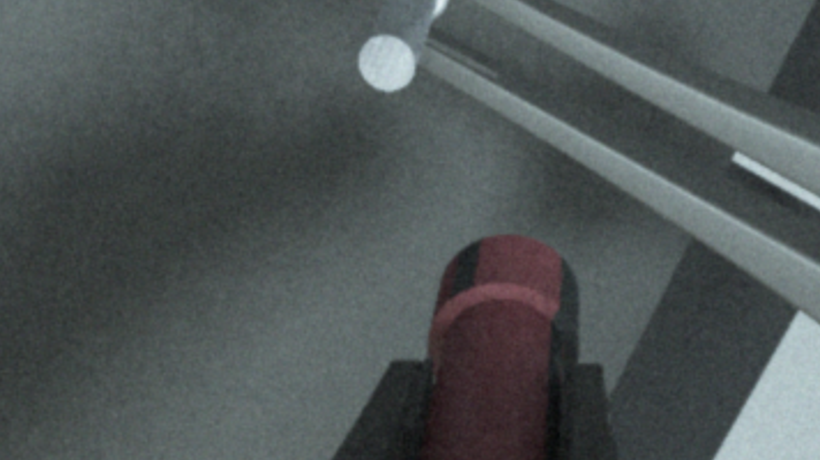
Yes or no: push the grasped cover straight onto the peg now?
No. Move the grasped cover 20.8 mm left and 21.8 mm to the near side. Then guide it straight on.

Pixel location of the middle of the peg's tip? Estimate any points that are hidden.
[386, 63]

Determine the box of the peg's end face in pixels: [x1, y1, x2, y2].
[358, 35, 414, 90]

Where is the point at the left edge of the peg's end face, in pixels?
[359, 56]

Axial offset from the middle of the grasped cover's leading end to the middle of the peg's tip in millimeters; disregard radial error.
12.1 mm

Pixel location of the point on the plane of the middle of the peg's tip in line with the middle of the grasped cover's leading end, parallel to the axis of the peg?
[512, 253]
